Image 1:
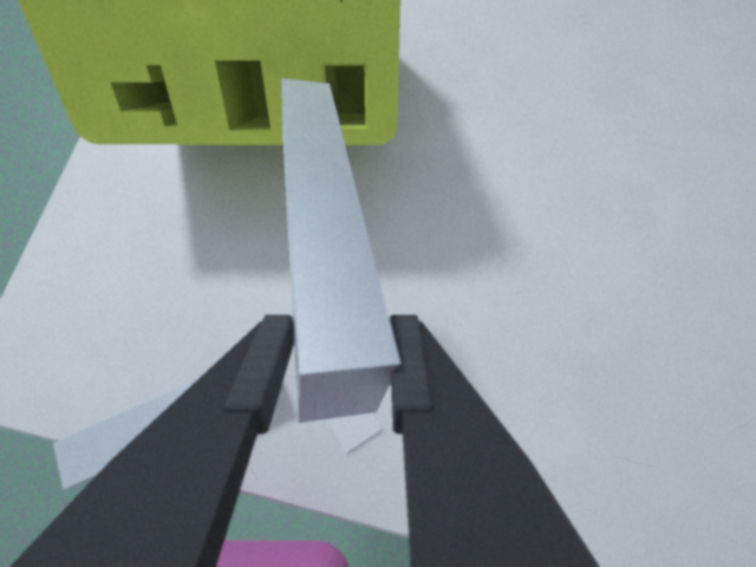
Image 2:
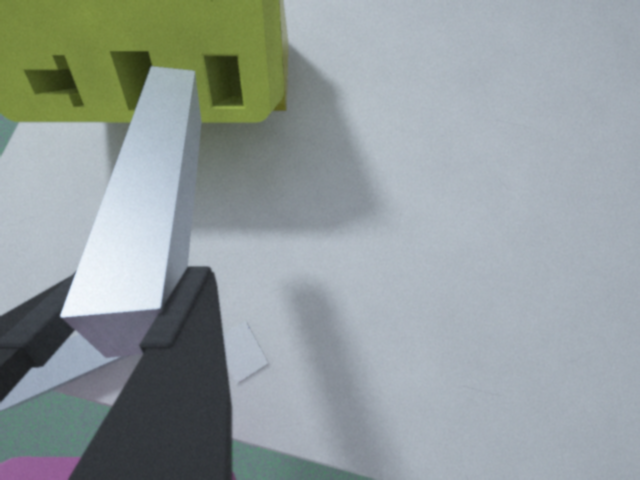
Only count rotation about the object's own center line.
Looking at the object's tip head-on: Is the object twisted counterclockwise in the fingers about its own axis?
Yes
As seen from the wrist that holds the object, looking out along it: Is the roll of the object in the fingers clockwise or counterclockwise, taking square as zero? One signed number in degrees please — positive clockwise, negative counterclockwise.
10.4
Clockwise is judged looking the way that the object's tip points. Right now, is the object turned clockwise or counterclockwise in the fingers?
Clockwise
